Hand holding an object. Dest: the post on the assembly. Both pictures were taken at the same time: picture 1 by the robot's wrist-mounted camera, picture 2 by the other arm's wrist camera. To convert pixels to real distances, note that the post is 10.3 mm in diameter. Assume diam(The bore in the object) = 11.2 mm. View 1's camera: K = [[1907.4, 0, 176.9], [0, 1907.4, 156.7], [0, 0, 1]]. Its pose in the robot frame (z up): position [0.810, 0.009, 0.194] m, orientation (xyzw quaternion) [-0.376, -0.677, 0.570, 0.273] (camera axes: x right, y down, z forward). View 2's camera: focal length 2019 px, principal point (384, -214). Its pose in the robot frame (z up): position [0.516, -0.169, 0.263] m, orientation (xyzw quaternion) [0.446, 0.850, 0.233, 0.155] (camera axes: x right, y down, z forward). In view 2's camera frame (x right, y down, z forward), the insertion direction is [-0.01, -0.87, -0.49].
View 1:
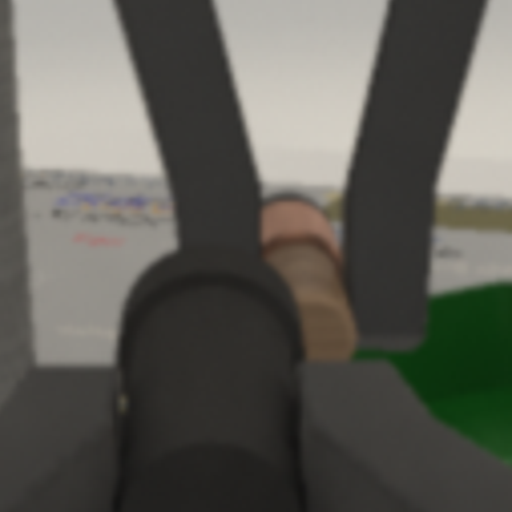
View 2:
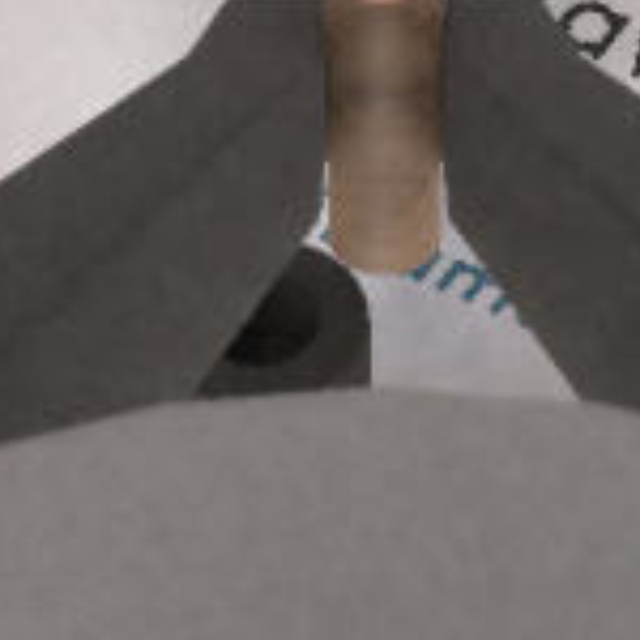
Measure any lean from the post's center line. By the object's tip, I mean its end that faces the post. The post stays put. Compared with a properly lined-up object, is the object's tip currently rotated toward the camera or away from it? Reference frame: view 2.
The tip is rotated 5° toward the camera.
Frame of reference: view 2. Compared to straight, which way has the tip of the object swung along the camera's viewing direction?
Toward the camera
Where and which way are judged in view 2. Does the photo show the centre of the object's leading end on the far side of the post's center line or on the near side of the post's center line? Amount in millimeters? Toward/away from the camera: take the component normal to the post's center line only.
Near side, 2.2 mm
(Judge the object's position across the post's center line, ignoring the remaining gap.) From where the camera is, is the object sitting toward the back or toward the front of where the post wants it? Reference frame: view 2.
front
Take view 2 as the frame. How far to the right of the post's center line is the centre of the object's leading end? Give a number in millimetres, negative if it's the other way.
-11.5
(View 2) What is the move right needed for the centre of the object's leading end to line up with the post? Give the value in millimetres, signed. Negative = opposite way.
11.5
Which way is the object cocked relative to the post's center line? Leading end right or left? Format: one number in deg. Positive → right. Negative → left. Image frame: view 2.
0
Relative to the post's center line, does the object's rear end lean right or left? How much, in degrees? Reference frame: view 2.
0 degrees
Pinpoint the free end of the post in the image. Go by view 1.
(311, 338)
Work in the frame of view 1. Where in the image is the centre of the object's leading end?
(210, 329)
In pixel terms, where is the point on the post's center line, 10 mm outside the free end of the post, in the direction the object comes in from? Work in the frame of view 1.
(316, 361)
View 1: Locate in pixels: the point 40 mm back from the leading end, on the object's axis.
(210, 474)
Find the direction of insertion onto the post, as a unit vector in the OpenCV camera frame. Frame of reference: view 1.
[0.01, -0.15, 0.99]
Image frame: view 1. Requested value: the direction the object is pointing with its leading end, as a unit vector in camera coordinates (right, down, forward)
[0.02, -0.24, 0.97]
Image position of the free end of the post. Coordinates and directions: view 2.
(384, 242)
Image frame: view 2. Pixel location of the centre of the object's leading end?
(261, 317)
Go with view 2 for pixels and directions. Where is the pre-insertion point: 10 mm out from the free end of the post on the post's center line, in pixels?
(385, 323)
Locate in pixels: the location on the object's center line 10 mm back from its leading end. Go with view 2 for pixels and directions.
(264, 388)
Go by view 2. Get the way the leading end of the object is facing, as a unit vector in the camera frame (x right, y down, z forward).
[0.00, -0.82, -0.57]
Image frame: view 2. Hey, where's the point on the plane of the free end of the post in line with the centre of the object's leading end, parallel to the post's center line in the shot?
(258, 263)
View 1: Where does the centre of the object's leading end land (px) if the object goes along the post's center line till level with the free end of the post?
(210, 315)
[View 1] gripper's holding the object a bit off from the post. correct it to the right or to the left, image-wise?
to the right
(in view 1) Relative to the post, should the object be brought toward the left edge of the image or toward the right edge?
It should be brought toward the right edge.
